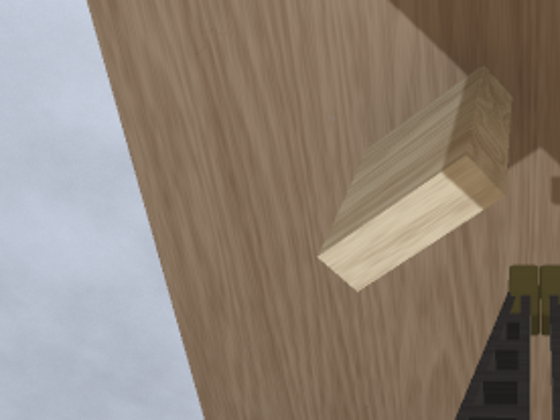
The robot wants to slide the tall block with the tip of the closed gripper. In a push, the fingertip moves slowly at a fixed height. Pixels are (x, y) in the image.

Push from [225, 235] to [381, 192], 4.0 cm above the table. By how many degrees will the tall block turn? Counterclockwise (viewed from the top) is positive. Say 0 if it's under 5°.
0
